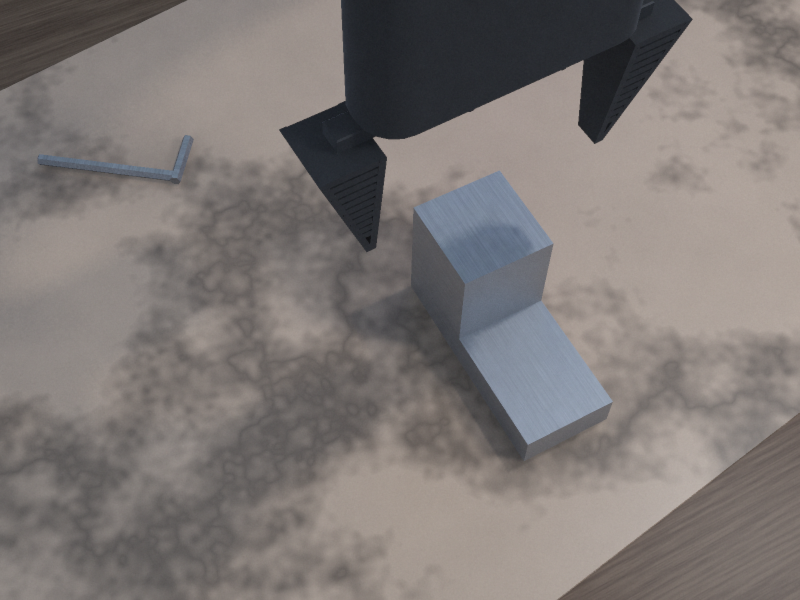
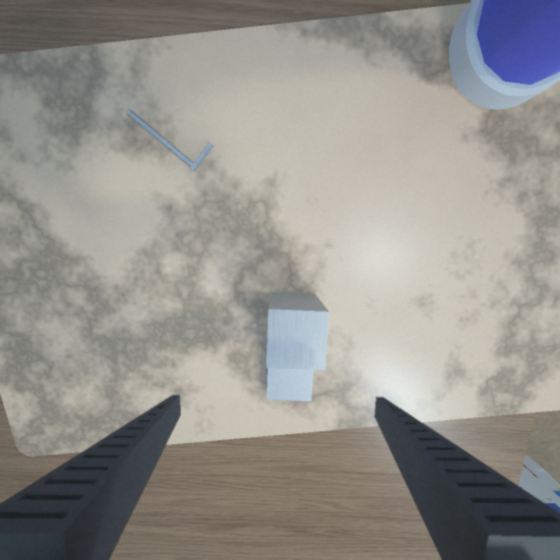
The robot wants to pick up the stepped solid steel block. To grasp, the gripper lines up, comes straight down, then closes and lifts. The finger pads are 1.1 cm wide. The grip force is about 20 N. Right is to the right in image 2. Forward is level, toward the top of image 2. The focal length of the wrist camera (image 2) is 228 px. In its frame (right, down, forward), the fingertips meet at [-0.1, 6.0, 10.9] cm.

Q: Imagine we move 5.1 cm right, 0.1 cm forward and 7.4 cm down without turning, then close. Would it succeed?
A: No

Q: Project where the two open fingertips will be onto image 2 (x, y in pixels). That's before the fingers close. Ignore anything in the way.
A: [284, 340] and [400, 341]

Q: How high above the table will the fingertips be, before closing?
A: 3.5 cm
